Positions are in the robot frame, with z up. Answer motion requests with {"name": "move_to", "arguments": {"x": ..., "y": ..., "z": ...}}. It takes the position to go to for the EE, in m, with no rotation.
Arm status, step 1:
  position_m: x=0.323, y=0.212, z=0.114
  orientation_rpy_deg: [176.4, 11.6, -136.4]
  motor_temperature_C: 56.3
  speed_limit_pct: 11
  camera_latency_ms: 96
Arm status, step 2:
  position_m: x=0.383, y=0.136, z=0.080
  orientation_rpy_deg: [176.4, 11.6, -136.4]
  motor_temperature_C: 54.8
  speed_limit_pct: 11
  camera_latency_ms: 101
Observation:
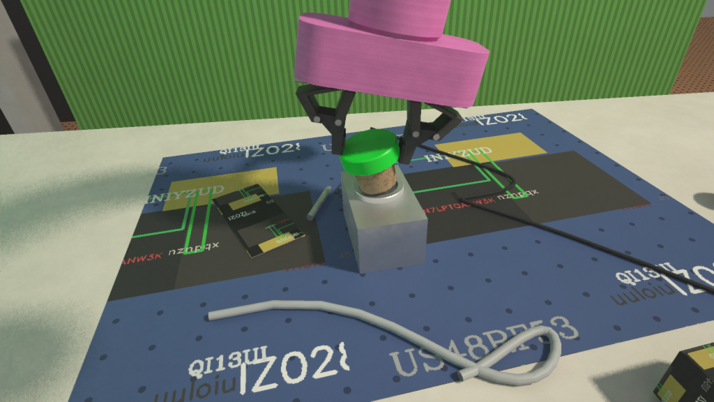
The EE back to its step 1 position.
{"name": "move_to", "arguments": {"x": 0.323, "y": 0.212, "z": 0.114}}
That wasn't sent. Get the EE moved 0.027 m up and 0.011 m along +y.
{"name": "move_to", "arguments": {"x": 0.383, "y": 0.147, "z": 0.107}}
